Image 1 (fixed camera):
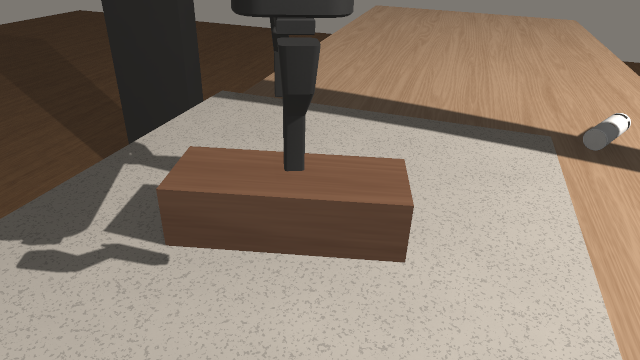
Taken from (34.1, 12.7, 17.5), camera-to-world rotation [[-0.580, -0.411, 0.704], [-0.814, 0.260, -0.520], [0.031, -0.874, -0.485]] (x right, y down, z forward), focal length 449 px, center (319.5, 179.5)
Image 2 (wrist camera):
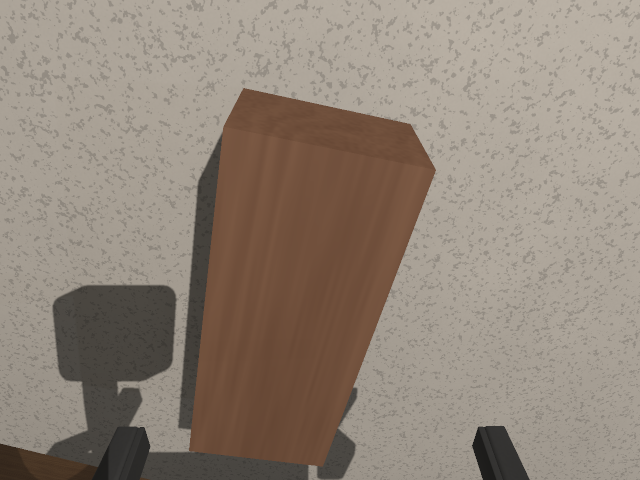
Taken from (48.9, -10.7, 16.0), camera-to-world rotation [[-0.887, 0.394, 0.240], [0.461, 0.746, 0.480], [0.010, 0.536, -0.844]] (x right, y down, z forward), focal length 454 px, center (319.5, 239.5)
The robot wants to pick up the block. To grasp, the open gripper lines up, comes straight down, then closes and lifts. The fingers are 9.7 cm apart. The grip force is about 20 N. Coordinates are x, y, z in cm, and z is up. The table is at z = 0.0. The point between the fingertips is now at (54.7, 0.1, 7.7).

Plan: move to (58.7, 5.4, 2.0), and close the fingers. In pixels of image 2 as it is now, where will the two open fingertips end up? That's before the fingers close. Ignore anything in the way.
(190, 412) and (391, 412)

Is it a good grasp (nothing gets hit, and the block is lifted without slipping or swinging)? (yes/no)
yes

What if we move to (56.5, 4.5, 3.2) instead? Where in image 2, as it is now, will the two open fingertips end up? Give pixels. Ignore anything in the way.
(211, 409) and (432, 409)

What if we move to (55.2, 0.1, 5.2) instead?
(159, 373) and (437, 373)

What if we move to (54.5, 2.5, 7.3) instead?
(203, 464) and (496, 463)
